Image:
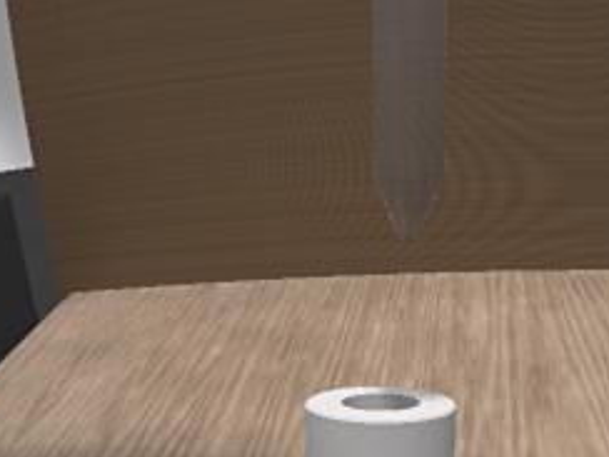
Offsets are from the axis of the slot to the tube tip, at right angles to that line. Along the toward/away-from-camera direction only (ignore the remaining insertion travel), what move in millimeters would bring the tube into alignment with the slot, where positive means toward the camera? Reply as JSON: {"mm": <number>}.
{"mm": -4.1}
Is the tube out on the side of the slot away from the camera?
No
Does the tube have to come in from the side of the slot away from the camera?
No
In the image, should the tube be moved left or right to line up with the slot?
Left
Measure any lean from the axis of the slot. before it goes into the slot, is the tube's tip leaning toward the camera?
no
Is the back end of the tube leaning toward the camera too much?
Yes
